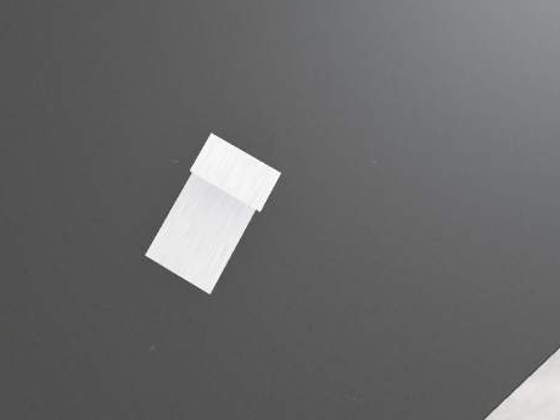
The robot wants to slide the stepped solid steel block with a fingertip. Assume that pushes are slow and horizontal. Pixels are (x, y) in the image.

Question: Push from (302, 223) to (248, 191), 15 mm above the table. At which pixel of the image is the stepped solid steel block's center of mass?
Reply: (221, 195)

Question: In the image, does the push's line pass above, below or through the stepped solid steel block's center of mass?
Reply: Above it

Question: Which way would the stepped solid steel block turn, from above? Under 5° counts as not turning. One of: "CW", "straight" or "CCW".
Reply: CCW
